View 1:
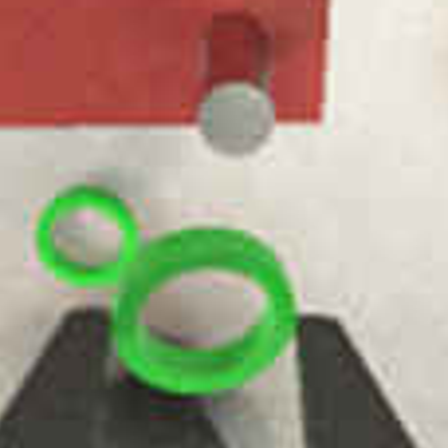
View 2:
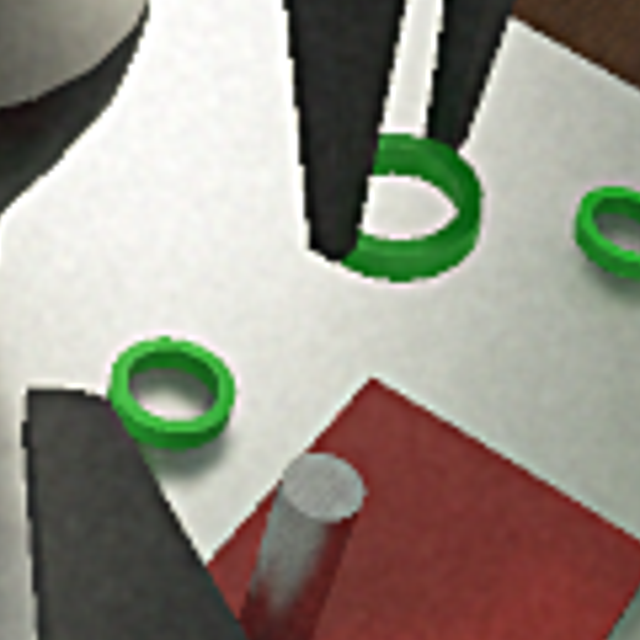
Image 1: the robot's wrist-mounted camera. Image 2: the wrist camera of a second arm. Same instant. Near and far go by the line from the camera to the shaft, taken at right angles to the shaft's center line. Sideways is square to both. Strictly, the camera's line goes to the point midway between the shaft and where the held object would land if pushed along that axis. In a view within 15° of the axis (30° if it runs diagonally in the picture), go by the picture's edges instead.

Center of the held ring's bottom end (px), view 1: (200, 299)
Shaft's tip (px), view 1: (236, 121)
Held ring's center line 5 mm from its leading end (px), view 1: (204, 323)
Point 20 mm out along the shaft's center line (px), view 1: (236, 170)
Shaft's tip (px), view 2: (322, 486)
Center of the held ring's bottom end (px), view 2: (394, 219)
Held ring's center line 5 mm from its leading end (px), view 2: (396, 194)
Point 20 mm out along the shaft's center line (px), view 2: (349, 405)
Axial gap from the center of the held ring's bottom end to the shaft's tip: 53.9 mm
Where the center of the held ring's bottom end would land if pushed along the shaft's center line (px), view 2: (321, 457)
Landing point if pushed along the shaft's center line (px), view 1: (207, 139)
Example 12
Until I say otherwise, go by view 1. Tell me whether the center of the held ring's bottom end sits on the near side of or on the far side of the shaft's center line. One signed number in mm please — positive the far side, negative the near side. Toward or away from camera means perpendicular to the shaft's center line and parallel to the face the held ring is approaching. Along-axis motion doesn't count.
3.5
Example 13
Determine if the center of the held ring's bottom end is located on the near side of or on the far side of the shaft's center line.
Far side
